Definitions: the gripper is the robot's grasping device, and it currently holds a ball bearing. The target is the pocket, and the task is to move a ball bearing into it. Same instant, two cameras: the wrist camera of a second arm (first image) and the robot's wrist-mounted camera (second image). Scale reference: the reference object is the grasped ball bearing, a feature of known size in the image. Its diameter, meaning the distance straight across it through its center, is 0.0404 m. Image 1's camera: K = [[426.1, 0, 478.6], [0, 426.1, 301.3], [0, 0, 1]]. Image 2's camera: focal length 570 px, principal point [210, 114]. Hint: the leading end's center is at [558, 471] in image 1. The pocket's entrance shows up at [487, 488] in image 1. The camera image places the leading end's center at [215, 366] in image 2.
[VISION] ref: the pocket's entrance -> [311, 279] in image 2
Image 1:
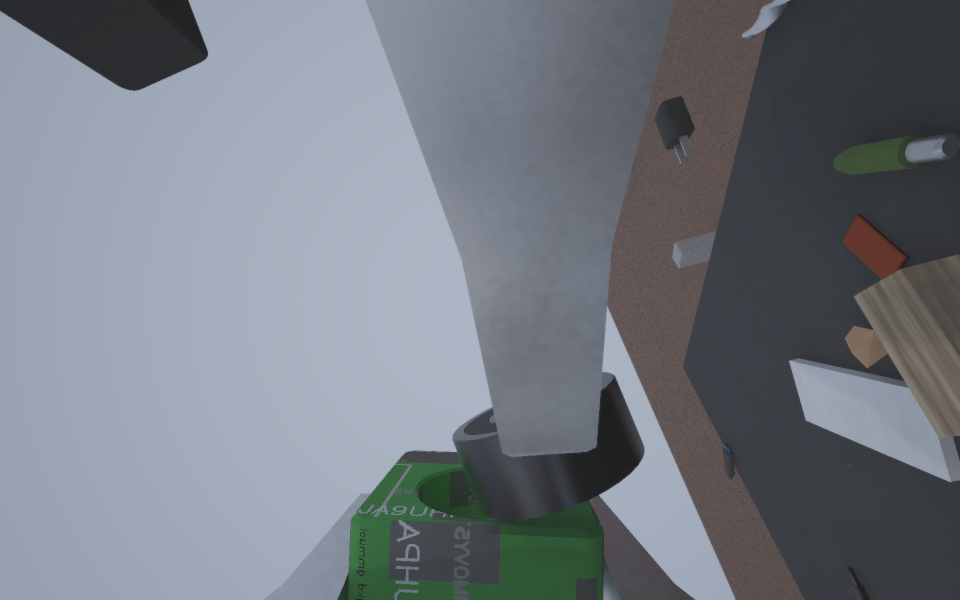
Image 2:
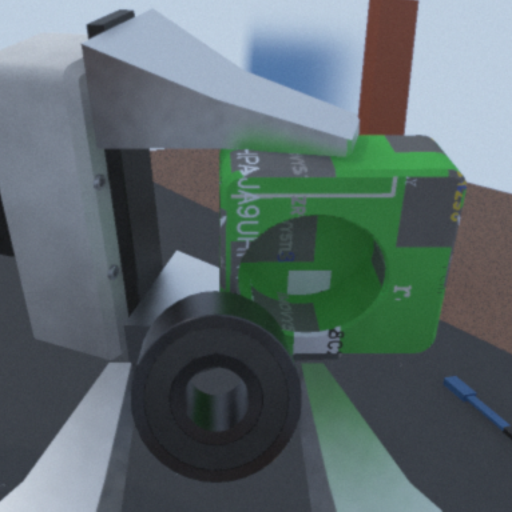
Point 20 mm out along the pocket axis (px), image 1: [489, 419]
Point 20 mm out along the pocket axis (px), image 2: [325, 334]
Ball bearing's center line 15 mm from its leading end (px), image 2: [216, 395]
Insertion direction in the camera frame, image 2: [0.00, -0.41, 0.91]
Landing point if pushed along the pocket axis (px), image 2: [215, 326]
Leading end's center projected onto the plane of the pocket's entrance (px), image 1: [557, 533]

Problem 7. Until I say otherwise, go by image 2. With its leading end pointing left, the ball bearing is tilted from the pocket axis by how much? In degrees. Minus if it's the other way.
3

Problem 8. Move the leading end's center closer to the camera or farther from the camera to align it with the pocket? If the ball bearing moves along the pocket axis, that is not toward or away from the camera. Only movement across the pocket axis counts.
Closer

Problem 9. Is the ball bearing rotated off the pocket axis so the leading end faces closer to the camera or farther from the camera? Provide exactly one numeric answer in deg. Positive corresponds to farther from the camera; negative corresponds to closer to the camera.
22
